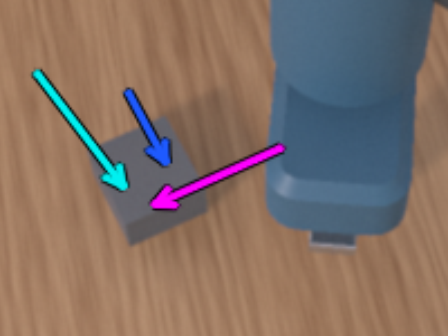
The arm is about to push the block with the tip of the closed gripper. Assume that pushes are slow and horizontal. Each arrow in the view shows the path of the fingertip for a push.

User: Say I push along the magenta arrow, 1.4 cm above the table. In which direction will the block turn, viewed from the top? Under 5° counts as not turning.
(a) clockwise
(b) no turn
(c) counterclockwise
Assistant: a
